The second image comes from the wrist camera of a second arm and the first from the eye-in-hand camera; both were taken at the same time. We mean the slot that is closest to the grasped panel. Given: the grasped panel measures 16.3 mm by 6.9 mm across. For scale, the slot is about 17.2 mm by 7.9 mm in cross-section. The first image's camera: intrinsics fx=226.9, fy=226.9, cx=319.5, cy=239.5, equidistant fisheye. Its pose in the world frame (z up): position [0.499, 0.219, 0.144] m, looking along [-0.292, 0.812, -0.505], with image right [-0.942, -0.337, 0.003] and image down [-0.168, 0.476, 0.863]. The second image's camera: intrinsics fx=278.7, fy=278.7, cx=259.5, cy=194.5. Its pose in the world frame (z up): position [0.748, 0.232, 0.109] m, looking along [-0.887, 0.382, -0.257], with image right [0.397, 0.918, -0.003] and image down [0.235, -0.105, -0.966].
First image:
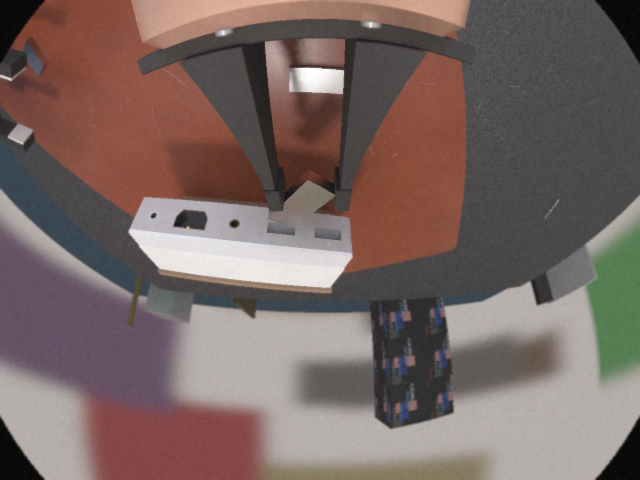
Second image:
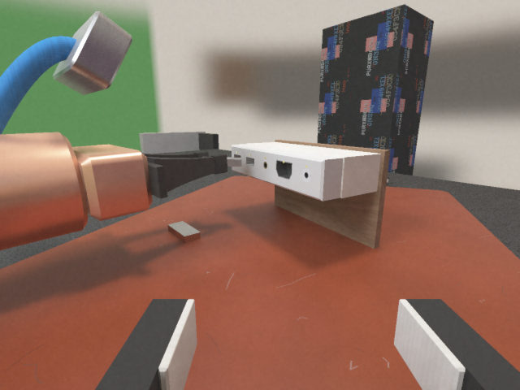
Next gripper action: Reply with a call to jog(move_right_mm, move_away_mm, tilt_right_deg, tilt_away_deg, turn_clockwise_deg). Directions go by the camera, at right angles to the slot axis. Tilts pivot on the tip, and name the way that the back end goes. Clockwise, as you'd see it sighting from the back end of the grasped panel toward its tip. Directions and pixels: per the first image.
jog(1.1, 0.4, -25, 3, 0)
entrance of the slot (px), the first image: [281, 228]
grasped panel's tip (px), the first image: [280, 219]
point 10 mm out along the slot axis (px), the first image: [282, 219]
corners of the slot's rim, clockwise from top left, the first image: [268, 221], [295, 224], [294, 235], [266, 232]
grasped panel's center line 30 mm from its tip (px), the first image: [311, 192]
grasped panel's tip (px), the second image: [241, 162]
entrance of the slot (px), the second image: [250, 161]
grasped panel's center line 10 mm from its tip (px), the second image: [231, 161]
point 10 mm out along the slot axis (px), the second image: [241, 162]
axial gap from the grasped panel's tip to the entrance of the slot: 10.6 mm
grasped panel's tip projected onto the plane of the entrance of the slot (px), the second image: [250, 161]
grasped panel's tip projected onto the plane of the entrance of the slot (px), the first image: [279, 229]
